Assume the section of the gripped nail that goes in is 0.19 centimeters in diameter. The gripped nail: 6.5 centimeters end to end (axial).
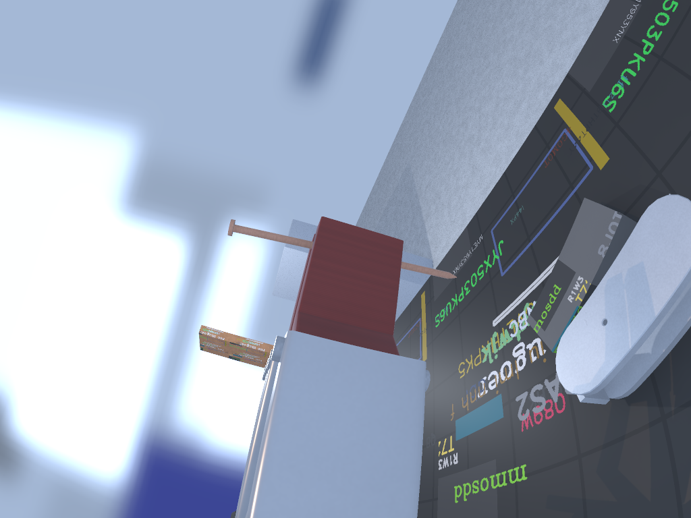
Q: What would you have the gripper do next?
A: Swing the gripped nail's rear end 3.3 degrees toward the top of the picture and 4.9 degrees away from the viewer, pivoting on its leading end. Then push it straight in.
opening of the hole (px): [604, 322]
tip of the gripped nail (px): [456, 277]
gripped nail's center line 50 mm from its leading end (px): [286, 239]
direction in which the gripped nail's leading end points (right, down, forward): [0.95, 0.21, 0.23]
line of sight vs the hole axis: 40.6 degrees
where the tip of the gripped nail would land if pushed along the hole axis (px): [604, 322]
